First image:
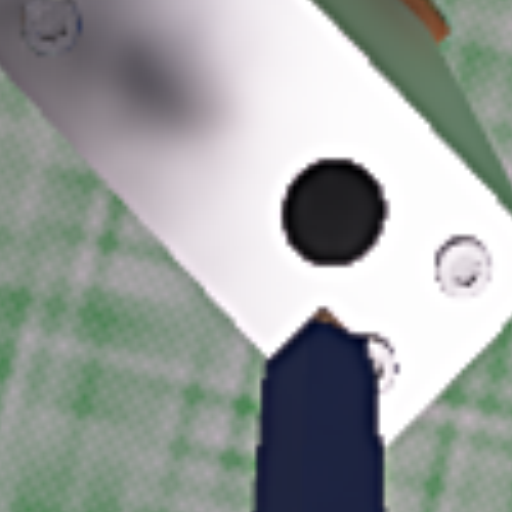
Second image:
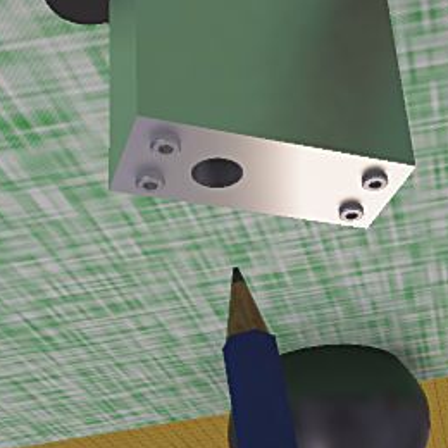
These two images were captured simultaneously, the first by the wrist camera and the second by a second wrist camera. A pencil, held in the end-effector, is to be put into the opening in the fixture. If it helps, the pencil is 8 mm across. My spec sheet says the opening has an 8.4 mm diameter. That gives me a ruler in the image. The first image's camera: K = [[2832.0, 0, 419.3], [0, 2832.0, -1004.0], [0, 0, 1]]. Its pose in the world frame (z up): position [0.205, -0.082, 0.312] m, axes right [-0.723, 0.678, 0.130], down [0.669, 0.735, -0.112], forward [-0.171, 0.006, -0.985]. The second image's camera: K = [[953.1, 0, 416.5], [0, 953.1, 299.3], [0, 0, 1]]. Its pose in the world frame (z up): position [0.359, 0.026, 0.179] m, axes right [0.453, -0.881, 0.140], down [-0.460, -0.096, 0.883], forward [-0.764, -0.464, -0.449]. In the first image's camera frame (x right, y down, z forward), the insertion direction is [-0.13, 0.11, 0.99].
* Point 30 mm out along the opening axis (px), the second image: [226, 338]
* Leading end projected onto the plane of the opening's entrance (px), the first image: [299, 225]
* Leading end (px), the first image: [323, 311]
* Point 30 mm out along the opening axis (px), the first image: [379, 353]
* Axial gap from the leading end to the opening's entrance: 19.1 mm
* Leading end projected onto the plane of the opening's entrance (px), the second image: [229, 165]
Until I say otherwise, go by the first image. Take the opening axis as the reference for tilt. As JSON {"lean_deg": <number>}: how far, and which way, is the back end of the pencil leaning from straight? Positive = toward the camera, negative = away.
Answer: {"lean_deg": 2}
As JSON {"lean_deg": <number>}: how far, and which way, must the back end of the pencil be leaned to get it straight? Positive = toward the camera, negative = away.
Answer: {"lean_deg": -2}
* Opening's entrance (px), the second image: [217, 173]
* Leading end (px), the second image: [235, 268]
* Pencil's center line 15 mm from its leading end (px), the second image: [251, 354]
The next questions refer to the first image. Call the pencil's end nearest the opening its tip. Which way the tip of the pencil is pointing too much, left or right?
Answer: It points too much to the right.
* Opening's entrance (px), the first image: [334, 212]
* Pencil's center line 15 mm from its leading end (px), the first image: [322, 390]
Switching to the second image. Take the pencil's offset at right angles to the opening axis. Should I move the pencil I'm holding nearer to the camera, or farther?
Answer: I should move it farther.
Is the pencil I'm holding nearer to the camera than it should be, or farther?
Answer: It's nearer than it should be.
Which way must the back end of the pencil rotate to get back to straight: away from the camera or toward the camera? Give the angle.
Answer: Away from the camera, 2°
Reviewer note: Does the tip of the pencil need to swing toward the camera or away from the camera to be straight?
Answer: The tip needs to swing 2° toward the camera.
